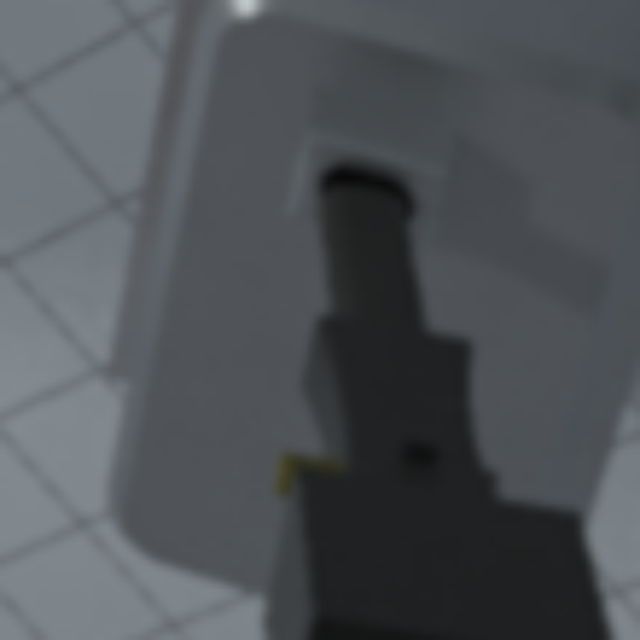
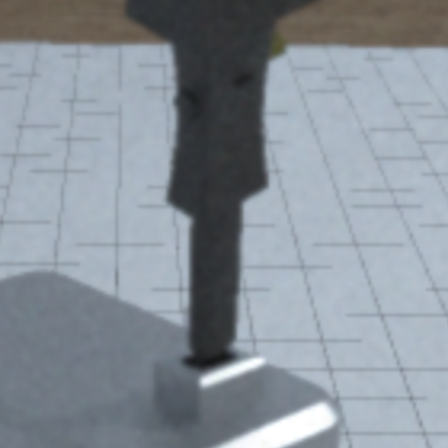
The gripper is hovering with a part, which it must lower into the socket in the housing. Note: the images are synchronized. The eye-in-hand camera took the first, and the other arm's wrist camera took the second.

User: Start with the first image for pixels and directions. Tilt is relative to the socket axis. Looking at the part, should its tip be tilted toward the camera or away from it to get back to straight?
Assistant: toward
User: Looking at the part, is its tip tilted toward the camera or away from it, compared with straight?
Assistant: away
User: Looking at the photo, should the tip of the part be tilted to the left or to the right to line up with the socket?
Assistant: To the right.
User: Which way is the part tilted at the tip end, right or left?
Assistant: Left
